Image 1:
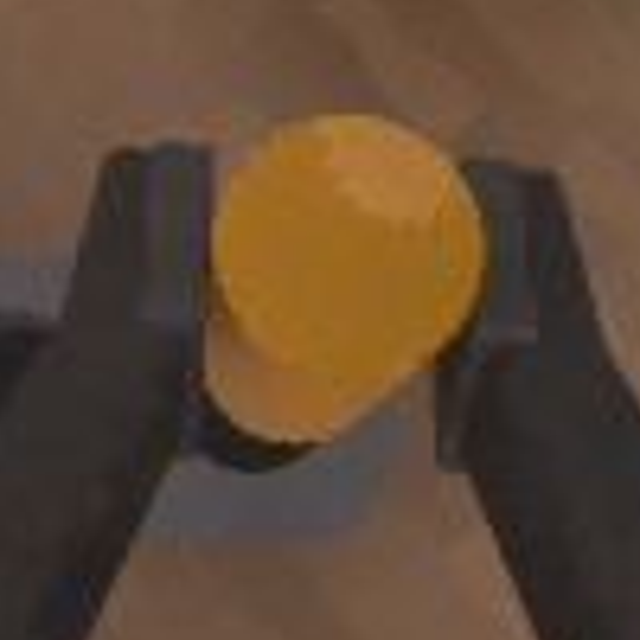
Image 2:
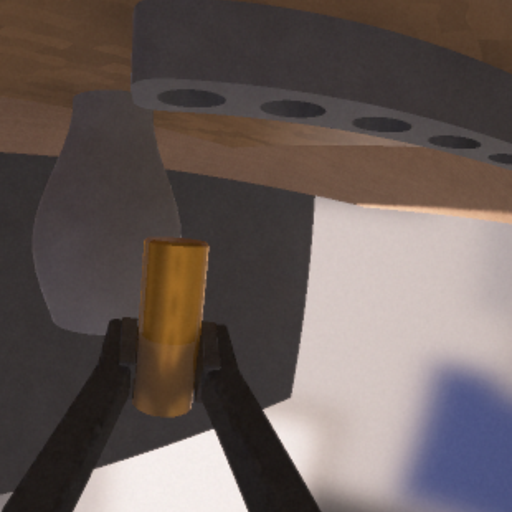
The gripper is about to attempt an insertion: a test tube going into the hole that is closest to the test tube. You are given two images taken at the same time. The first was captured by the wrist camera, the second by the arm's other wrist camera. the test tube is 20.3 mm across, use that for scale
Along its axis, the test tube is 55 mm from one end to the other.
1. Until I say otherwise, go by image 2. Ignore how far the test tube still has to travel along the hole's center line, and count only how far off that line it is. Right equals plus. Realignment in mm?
2.6 mm
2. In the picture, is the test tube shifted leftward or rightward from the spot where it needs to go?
It's shifted leftward.
